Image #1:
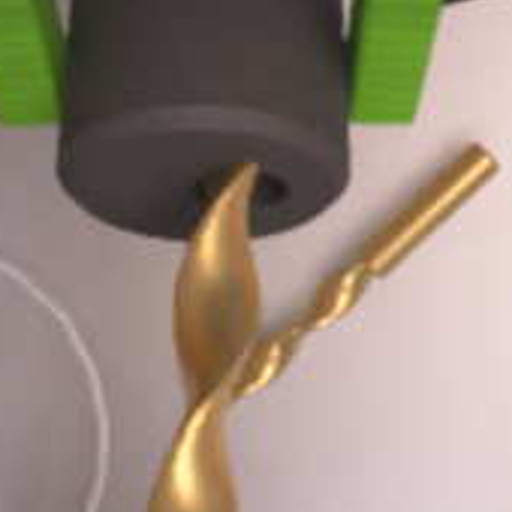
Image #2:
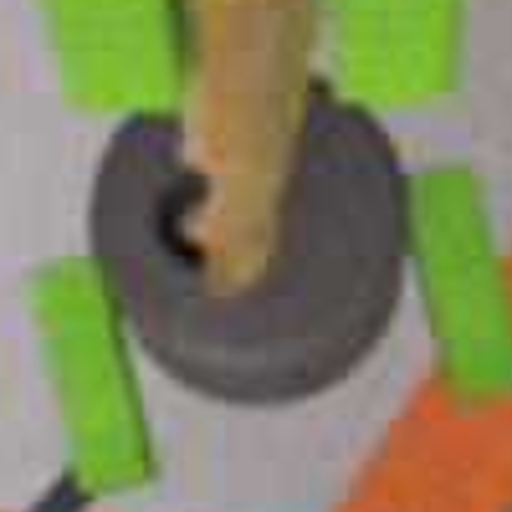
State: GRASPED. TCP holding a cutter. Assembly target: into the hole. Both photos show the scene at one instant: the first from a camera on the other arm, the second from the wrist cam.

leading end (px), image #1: [231, 177]
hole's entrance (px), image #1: [240, 192]
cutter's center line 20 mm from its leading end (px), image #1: [211, 357]
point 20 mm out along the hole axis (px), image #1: [238, 368]
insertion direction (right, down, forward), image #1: [0.01, -0.97, 0.26]
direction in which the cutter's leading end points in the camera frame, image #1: [0.10, -0.96, 0.27]
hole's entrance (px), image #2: [207, 217]
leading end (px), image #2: [226, 257]
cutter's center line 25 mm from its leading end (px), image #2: [233, 186]
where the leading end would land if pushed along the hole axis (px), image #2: [226, 257]
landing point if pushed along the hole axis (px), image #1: [231, 174]

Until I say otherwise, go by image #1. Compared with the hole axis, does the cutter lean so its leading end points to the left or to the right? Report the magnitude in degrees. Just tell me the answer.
5 degrees right

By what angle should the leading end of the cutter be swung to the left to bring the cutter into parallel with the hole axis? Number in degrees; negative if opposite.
5

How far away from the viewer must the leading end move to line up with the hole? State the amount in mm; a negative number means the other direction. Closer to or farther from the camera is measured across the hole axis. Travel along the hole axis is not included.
4.6

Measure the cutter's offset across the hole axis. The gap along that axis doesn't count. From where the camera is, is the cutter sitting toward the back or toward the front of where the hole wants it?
front

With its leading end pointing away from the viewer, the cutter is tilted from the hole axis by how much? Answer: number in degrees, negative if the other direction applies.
1

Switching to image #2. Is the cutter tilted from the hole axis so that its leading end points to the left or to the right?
left
